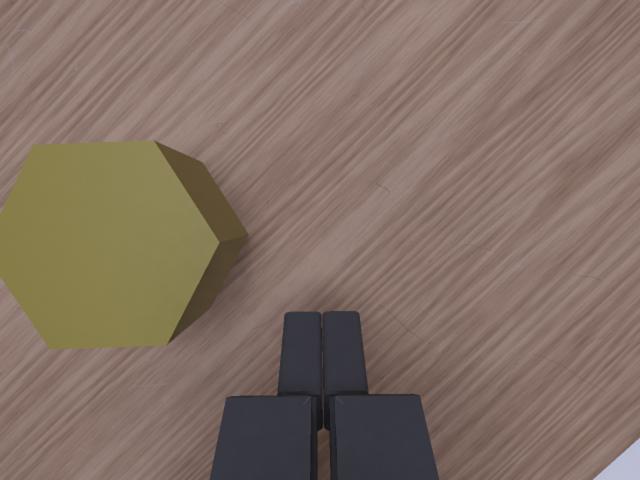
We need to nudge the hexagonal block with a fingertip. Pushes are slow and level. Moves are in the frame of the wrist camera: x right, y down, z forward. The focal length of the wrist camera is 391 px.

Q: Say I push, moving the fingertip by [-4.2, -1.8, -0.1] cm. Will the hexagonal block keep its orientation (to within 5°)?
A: Yes
